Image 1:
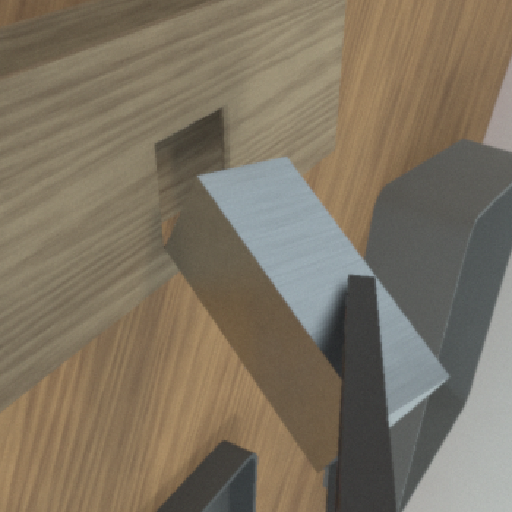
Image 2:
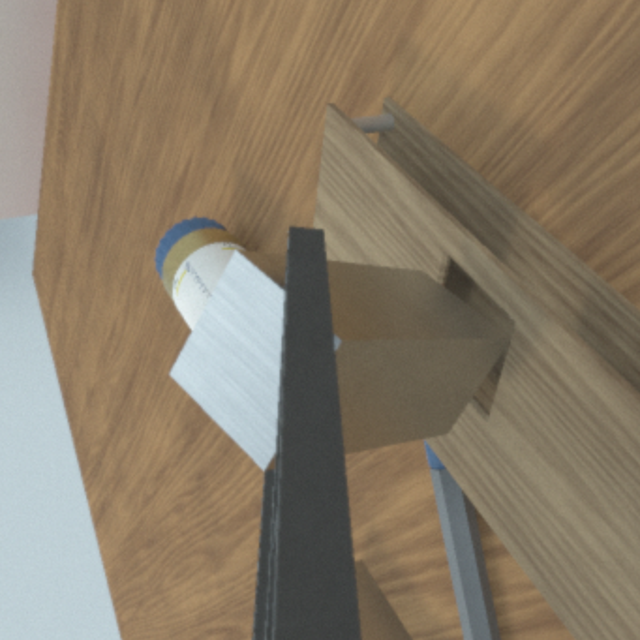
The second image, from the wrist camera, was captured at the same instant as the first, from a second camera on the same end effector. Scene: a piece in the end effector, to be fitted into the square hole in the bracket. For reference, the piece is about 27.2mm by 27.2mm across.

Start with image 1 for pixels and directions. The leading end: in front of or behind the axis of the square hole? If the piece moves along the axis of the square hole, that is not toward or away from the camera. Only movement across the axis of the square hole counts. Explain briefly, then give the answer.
Image 1: leading end at [225, 202], square hole at [196, 178]
Image 2: leading end at [435, 351], square hole at [465, 335]
Let g be the gap along the axis, d the offset away from image 1's camera, and s the offset downward in image 1
s ≈ 3.4 mm
In image 1 it looks 8.2 mm out along the axis: 0.85 g + 0.53 d - 0.01 s = 8.2
In image 2 it looks 2.0 mm across the axis (down is positive): -0.98 d - 0.22 s = 2.0
Solving: g = 11.4 mm, d = -2.8 mm
=> In front
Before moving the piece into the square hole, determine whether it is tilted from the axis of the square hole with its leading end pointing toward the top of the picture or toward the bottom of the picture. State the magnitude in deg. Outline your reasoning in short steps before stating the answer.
Leading end at [225, 202]
50 mm back along its center line: [338, 362]
If it were straight, that would be at [408, 263]
The difference has a component of 116.1 px toward the bottom of the picture
At about 4.24 px/mm, that's 116.1 / 4.24 = 27.4 mm
Its rear end leans asin(27.4 / 50) = 33° that way, so its leading end points toward the top of the picture
=> Up, 33°
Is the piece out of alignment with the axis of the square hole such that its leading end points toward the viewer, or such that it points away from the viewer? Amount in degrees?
Away, 2°
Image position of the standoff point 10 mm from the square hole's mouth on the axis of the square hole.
[229, 189]
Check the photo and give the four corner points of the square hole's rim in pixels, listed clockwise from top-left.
[157, 146], [226, 107], [228, 204], [166, 250]
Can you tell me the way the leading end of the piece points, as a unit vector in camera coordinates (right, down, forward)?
[-0.58, -0.80, 0.18]
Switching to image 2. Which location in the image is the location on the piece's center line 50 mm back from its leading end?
[311, 356]
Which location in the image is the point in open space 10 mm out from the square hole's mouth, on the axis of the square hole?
[430, 343]
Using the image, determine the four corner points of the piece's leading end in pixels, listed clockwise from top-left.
[422, 270], [511, 338], [447, 434], [365, 363]
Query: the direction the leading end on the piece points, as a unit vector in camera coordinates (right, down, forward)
[0.58, 0.02, 0.82]
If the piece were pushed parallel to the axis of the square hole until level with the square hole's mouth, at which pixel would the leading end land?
[475, 342]
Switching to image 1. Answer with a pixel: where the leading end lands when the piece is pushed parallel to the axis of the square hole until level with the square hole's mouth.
[187, 189]
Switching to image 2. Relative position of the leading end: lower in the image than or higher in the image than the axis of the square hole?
Lower
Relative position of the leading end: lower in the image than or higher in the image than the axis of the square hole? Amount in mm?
Lower, 2.0 mm
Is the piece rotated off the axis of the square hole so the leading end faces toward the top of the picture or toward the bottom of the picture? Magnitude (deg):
Down, 5°
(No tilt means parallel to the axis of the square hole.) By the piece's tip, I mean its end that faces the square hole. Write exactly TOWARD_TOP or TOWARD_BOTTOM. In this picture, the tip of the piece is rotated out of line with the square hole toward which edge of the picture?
TOWARD_BOTTOM
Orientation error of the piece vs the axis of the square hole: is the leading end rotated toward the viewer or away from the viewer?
Away
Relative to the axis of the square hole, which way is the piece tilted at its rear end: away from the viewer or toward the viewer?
Toward
